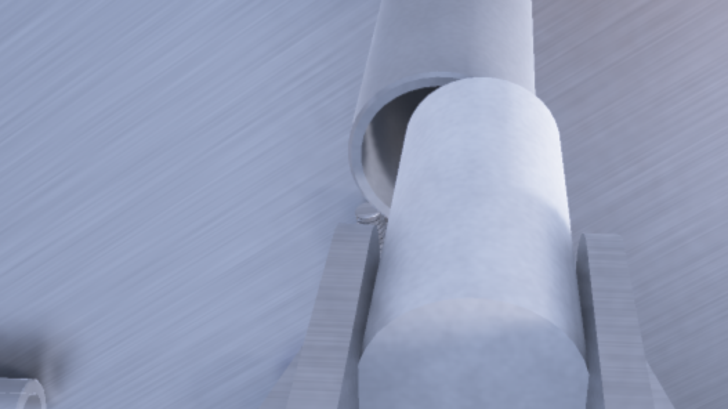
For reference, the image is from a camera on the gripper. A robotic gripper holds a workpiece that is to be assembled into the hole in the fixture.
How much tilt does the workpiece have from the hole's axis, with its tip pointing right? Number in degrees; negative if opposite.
0.0
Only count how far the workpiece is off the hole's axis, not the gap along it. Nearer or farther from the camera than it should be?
nearer
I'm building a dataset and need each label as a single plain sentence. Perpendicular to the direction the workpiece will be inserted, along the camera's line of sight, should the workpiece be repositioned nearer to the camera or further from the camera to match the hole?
It should be repositioned further from the camera.
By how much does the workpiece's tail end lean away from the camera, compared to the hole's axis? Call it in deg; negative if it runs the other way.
0.0
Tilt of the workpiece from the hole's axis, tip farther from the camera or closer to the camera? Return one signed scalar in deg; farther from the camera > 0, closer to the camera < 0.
0.0
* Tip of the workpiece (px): (482, 146)
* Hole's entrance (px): (442, 158)
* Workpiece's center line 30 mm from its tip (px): (474, 339)
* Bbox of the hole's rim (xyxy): [361, 86, 523, 226]
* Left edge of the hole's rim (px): (360, 152)
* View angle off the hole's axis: 31.0°
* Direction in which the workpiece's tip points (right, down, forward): [0.03, -0.50, 0.87]
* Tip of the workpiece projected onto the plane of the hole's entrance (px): (482, 134)
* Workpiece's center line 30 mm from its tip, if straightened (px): (474, 339)
